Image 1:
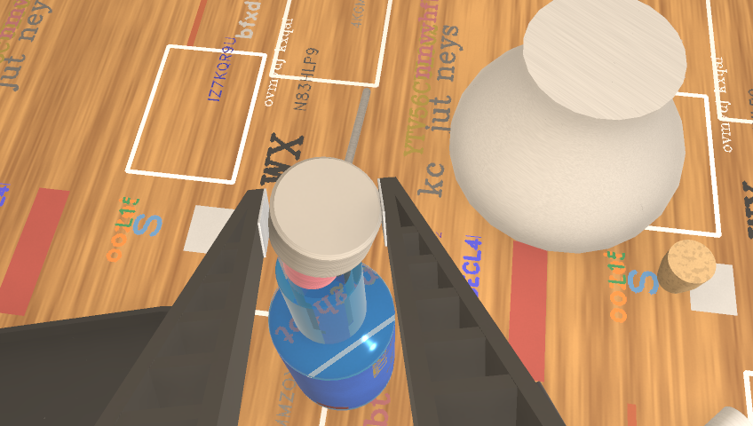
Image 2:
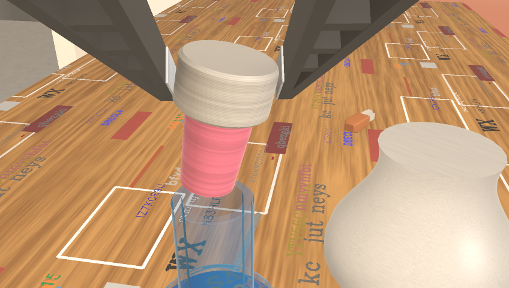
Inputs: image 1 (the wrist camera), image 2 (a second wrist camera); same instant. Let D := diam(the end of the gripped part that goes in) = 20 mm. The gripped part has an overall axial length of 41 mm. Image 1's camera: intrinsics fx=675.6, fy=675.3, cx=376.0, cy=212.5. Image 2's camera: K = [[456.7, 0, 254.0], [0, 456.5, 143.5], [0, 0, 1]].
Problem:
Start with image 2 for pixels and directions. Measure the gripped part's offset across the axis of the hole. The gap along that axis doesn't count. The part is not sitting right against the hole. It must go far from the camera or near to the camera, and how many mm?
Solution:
Far from the camera, by 1.0 mm.

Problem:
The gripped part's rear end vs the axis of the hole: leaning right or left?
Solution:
Right

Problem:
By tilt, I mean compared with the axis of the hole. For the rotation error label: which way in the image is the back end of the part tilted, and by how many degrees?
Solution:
Right, 11°

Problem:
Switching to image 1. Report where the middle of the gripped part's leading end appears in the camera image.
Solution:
(311,262)

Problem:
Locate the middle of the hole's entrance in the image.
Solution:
(318,267)

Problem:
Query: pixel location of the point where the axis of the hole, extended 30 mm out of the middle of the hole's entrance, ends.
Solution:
(307,227)

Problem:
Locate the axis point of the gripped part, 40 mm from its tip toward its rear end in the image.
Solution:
(326,207)

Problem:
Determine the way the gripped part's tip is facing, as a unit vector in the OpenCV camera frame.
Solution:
[-0.18, 0.40, 0.90]

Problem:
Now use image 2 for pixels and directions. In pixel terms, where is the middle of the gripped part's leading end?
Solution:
(207,180)

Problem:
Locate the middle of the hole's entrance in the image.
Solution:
(212,198)

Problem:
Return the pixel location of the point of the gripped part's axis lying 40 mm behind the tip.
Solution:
(229,61)

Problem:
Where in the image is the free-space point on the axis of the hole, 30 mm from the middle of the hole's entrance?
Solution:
(208,113)

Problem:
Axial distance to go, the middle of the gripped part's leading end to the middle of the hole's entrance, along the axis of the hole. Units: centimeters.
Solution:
0.74 cm

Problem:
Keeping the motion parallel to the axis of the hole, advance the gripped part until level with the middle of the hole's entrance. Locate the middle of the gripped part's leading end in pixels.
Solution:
(208,200)

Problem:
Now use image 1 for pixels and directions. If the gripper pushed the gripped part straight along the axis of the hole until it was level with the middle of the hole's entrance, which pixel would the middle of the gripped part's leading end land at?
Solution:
(314,270)
